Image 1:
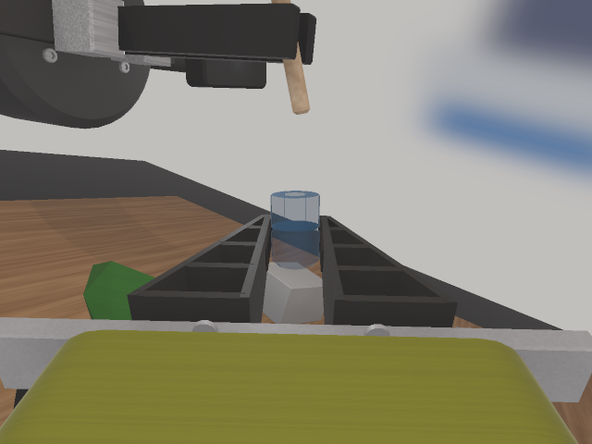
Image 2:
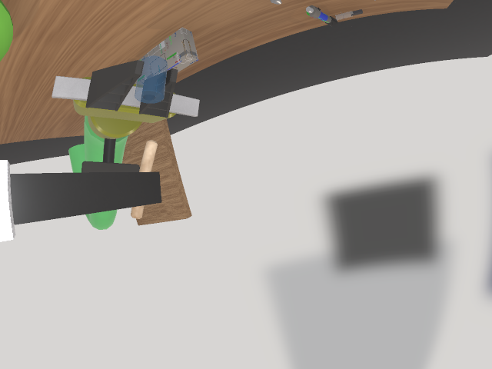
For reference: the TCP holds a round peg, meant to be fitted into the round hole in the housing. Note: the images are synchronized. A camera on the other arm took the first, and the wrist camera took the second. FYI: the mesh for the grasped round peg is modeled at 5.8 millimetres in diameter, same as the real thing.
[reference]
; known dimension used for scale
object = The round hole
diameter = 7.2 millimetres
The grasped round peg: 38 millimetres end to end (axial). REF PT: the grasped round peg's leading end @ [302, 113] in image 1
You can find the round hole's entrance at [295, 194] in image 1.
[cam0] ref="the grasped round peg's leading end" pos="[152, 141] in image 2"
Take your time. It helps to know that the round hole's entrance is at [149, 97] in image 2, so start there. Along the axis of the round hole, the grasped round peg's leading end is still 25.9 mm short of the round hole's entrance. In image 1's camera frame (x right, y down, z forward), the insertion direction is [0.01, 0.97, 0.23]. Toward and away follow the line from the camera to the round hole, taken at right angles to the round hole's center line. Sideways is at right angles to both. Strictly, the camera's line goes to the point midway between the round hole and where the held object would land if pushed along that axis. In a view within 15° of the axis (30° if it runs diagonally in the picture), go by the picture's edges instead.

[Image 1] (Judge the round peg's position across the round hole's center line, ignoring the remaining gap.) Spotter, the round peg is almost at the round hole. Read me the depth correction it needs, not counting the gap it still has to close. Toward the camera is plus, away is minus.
+5 mm
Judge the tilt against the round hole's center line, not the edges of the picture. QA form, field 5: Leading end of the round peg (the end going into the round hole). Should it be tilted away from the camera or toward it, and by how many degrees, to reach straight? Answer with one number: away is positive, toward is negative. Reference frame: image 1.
-5°
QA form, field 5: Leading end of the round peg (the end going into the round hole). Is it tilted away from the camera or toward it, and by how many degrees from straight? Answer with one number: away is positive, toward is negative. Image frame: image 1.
5°
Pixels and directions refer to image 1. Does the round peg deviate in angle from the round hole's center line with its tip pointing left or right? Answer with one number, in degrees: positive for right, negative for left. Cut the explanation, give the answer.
11
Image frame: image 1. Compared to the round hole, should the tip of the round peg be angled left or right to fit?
Left.
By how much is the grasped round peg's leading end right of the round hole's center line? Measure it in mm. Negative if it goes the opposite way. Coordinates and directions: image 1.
2
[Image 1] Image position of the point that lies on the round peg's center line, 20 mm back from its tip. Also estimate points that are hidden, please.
[289, 49]
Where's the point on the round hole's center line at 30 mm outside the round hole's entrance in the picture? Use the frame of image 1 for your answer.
[294, 99]
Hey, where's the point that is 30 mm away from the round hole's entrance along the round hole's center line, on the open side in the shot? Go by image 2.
[144, 151]
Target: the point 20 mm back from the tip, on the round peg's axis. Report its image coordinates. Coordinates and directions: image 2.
[143, 180]
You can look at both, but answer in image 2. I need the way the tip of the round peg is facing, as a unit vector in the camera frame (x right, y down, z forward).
[0.16, -0.98, 0.15]
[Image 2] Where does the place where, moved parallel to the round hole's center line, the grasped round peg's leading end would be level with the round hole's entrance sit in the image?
[156, 94]
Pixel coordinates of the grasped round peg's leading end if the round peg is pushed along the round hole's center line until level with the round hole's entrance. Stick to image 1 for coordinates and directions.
[302, 191]
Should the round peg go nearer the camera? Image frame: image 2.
No
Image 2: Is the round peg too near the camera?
Yes
